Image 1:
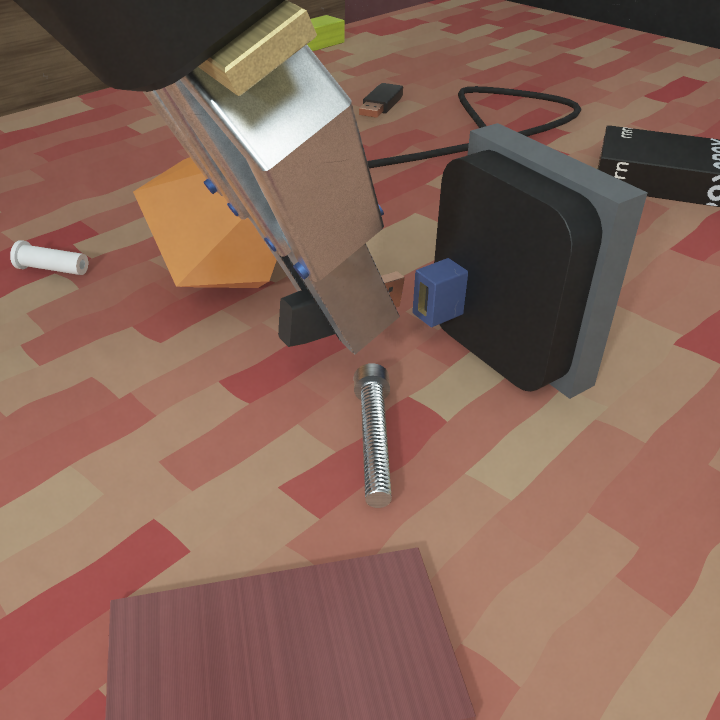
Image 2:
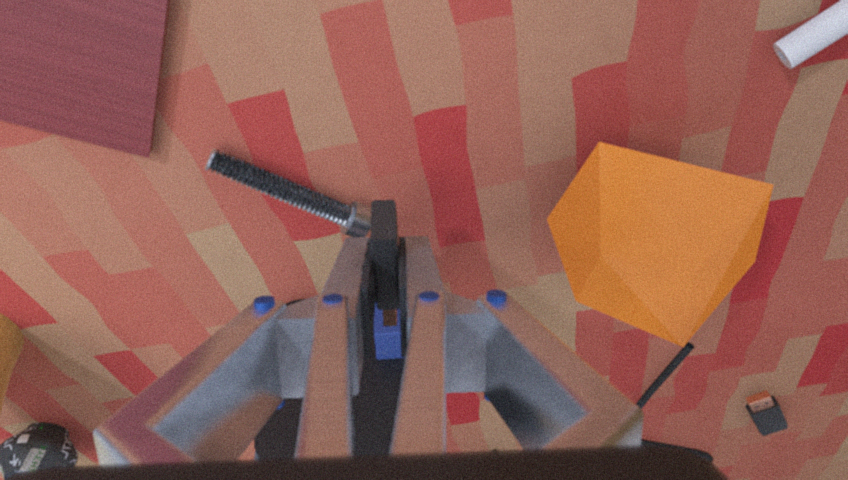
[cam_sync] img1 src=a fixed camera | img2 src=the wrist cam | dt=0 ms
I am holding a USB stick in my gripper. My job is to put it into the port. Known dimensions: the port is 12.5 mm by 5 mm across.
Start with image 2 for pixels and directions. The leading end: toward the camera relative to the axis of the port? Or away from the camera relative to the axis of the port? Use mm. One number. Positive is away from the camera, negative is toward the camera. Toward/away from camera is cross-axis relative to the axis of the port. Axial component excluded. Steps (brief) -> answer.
Image 2: leading end at [390, 310], port at [389, 312]
Image 1: leading end at [398, 288], port at [423, 299]
Let g be the gap along the axis, d the offset away from image 2's camera, and s the offset to the right in image 2
s ≈ 0.4 mm
In image 2 it looks 0.7 mm out along the axis: 0.63 g + 0.77 d = 0.7
In image 1 it looks -6.4 mm across the axis (down is positive): 0.75 d - 0.66 s = -6.4
Solving: g = 11.1 mm, d = -8.2 mm
So: -8.2

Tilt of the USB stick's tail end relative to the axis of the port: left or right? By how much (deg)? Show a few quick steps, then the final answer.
Leading end at [390, 310]
30 mm back along its center line: [385, 254]
If it were straight, that would be at [386, 247]
The difference has a component of 1.2 px left
At about 3.32 px/mm, that's 1.2 / 3.32 = 0.4 mm
Its tail end leans asin(0.4 / 30) = 1° that way, so its leading end points right
So: left, 1 degree

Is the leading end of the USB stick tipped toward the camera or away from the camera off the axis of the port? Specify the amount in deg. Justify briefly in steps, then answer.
If it were straight, the USB stick would be seen about 40° from end-on
It's seen about 34° from end-on
Its tail end leans 40 - 34 = 6° toward the camera, so its leading end points away from the camera
So: away, 6 degrees

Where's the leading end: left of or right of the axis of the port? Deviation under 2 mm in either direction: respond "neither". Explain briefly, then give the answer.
Leading end at [390, 310], port at [389, 312]
Gap along the axis ≈ 11.1 mm
Pushed straight in, it lands at [391, 330]
Its miss has a component of 1.1 px right
Scale that way ≈ 2.8 px/mm
Offset = 1.1 / 2.8 = 0.4 mm
So: neither
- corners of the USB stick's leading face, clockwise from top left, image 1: [397, 270], [405, 277], [400, 306], [392, 300]
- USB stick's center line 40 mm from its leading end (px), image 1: [299, 318]
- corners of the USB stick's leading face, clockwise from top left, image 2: [383, 296], [396, 295], [397, 325], [383, 325]
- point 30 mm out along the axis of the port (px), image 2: [385, 254]
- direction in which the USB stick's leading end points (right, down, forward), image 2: [0.00, 0.66, 0.75]
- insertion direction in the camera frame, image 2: [0.00, 0.73, 0.69]
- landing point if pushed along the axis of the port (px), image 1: [424, 279]
